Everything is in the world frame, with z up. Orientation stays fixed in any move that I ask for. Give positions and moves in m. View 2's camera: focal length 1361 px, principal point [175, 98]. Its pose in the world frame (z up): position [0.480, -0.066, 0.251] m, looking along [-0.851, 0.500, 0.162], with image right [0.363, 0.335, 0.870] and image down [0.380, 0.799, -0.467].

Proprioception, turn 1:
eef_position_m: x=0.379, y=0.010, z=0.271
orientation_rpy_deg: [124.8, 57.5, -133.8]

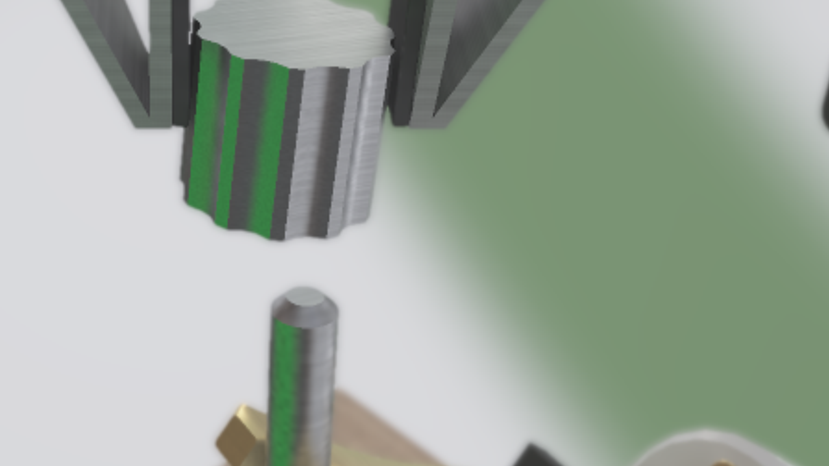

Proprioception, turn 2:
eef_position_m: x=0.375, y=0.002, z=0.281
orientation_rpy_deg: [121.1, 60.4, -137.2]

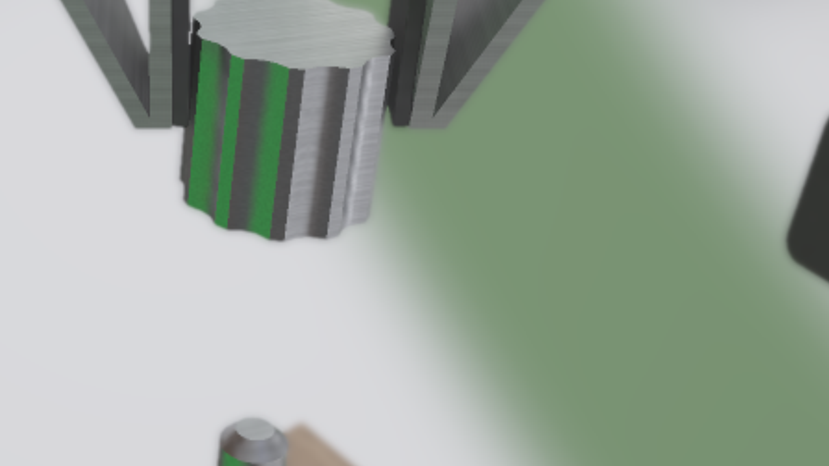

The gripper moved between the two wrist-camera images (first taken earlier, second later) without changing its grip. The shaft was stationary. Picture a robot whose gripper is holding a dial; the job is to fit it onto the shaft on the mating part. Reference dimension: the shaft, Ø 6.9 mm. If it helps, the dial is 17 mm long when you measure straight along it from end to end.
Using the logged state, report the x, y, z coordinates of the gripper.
x=0.375, y=0.002, z=0.281

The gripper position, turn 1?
x=0.379, y=0.010, z=0.271

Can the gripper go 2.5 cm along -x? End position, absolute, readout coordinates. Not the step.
x=0.350, y=0.002, z=0.281
